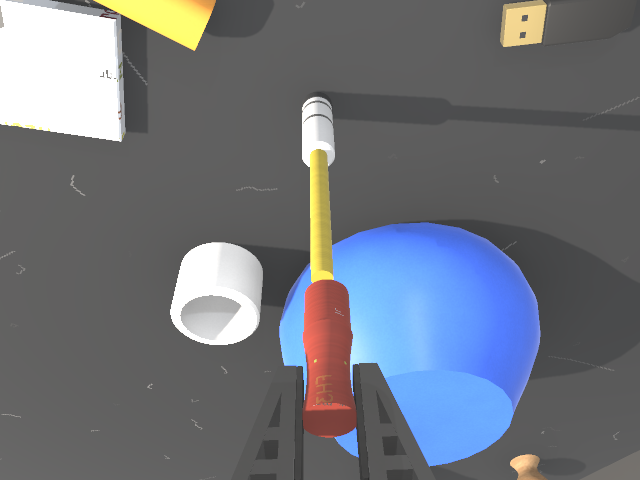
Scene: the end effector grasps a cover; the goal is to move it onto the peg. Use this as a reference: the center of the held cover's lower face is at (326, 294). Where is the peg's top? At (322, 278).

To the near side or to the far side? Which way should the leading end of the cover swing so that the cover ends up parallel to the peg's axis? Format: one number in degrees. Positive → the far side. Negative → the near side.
-3.3
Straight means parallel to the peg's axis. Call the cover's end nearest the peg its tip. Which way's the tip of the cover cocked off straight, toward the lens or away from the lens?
Away
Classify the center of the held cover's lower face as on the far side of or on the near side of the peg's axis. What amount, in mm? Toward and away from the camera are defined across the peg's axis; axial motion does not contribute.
1.5 mm to the near side
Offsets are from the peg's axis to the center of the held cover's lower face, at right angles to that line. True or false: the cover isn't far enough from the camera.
True
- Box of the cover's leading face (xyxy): [304, 278, 348, 310]
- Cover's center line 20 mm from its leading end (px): (328, 364)
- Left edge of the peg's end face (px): (310, 279)
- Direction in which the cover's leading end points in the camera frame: [-0.01, -0.62, 0.79]
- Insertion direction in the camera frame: [-0.02, -0.66, 0.75]
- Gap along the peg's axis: 6.7 mm
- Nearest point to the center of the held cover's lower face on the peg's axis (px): (322, 299)
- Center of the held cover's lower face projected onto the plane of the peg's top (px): (325, 274)
